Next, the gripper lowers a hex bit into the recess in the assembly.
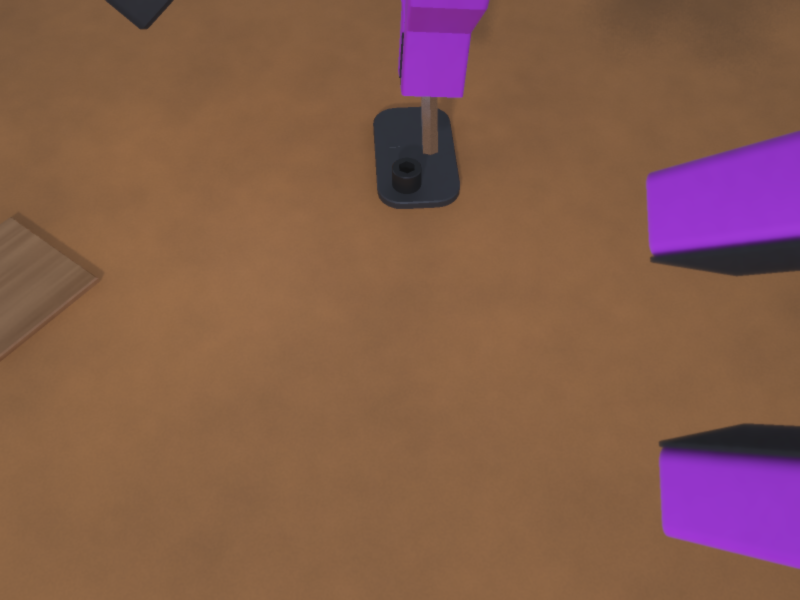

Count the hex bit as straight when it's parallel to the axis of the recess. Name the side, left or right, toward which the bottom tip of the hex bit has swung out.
right
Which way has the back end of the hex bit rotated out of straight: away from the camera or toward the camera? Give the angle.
Away from the camera, 13.8°
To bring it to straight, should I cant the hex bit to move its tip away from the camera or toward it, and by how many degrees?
Tip away from the camera, 13.8°
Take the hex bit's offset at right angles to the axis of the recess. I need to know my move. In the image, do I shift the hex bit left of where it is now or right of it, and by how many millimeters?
Left of it, 9 mm
